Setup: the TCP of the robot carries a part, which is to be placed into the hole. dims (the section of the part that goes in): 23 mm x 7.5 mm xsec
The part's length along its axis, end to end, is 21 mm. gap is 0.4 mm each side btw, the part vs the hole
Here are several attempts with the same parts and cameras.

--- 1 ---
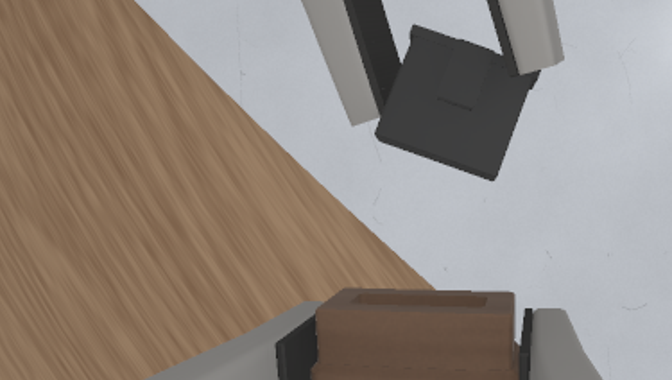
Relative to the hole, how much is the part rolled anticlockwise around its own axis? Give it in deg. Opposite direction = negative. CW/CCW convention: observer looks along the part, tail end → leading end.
6

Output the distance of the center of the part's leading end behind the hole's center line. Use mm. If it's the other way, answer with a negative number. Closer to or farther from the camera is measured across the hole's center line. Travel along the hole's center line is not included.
5.1

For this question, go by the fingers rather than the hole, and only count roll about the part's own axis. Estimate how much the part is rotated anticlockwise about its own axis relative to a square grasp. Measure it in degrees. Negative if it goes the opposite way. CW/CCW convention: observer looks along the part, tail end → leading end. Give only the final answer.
26
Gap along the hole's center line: 24.5 mm

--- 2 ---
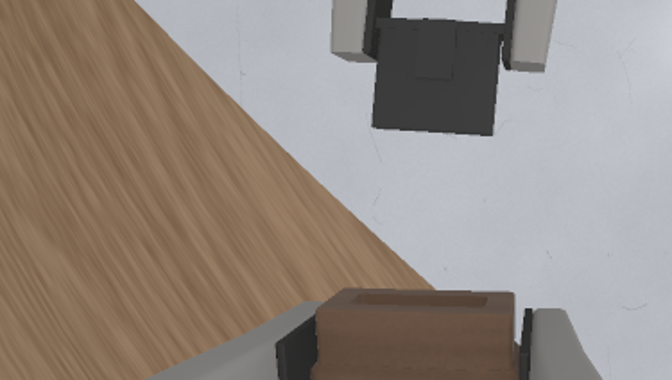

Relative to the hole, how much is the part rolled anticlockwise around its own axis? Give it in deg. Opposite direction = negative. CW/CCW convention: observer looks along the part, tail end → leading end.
0

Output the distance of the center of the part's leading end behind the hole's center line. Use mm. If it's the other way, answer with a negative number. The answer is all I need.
14.0

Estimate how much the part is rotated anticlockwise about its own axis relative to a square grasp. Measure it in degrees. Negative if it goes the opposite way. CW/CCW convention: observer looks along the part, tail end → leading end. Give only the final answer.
0
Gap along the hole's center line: 29.6 mm

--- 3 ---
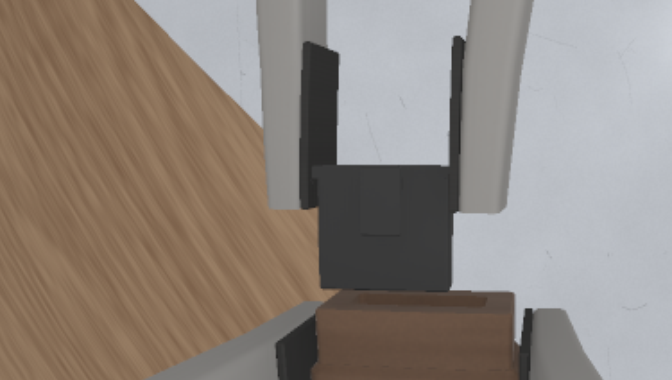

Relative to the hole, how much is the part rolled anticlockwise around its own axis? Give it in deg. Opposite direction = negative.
2

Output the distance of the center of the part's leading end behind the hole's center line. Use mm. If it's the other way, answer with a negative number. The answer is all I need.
1.4

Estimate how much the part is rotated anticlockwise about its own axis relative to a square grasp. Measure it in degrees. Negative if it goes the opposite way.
5
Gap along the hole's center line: 2.3 mm

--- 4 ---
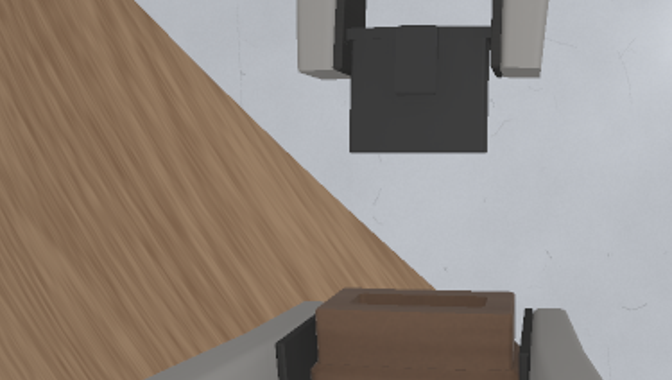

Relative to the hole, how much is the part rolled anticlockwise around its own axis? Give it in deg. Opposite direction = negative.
0

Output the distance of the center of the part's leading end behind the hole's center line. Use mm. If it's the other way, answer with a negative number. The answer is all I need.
0.0

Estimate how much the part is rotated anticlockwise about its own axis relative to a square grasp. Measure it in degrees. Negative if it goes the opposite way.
0
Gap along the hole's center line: 25.6 mm
